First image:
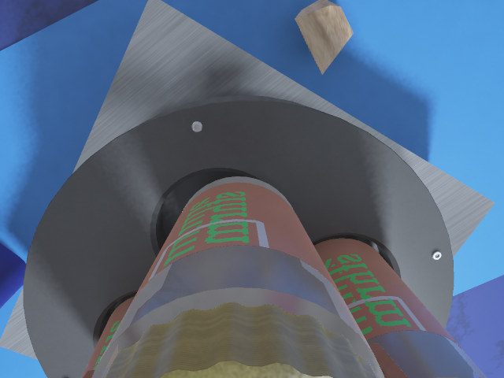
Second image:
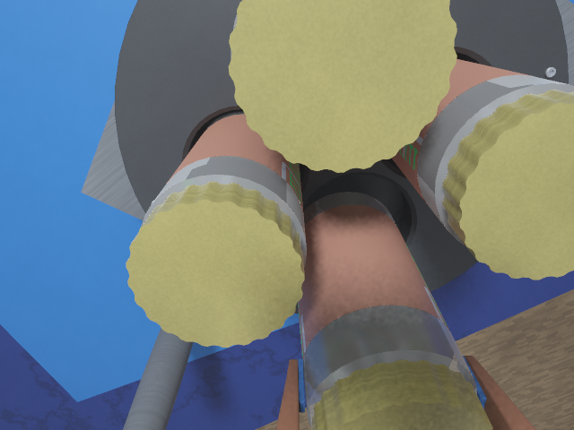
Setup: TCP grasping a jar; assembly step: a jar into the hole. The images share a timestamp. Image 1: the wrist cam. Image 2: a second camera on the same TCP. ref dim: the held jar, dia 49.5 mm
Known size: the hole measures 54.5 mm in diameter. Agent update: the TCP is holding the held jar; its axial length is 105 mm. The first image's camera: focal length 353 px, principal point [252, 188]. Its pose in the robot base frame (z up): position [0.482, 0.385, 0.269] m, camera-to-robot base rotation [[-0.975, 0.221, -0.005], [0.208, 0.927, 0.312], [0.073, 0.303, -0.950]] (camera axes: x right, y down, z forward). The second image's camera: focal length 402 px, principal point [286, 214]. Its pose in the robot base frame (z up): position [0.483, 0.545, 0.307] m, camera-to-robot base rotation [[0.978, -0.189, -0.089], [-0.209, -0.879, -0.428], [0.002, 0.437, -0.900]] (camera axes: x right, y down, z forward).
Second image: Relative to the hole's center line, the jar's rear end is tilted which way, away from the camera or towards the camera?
away
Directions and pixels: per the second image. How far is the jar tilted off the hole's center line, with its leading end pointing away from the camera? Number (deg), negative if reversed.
-5
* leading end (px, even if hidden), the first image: [238, 234]
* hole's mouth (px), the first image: [220, 234]
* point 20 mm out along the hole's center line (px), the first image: [219, 257]
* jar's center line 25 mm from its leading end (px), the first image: [238, 259]
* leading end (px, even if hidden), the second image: [342, 234]
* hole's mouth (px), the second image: [357, 227]
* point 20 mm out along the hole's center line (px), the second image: [364, 248]
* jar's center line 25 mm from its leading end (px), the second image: [351, 266]
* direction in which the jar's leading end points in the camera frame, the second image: [-0.04, -0.51, 0.86]
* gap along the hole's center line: 0.0040 m
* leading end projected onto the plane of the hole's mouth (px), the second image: [341, 230]
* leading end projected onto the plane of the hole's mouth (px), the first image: [238, 230]
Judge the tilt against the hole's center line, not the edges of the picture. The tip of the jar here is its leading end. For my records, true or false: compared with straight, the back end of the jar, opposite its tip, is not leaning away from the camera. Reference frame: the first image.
True
